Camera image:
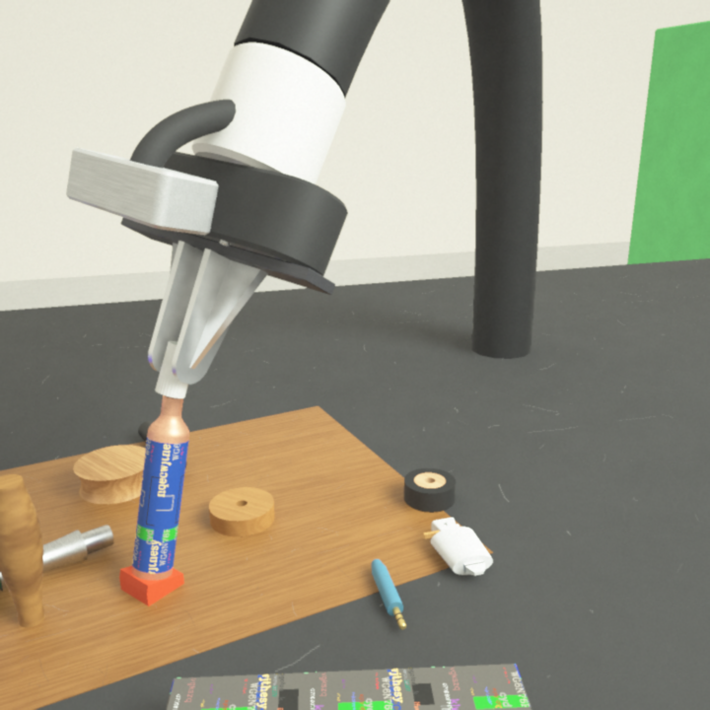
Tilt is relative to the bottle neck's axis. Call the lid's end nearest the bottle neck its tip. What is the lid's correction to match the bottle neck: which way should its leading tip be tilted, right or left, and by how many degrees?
Right, 8.2 degrees
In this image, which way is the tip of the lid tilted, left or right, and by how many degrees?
Left, 8.2 degrees
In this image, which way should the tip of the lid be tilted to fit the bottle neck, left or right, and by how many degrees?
Right, 8.2 degrees
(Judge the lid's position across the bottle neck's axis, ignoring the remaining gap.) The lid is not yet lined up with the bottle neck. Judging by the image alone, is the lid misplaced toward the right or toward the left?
Toward the left
